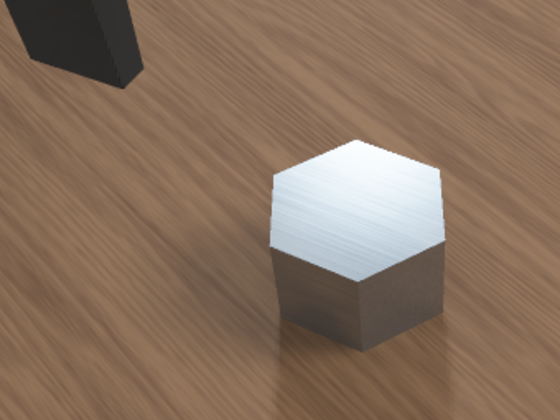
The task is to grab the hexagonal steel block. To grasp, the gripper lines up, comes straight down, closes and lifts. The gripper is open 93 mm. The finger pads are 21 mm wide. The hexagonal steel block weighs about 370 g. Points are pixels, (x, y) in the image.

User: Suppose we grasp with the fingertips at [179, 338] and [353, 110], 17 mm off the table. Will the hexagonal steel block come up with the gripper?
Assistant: No.
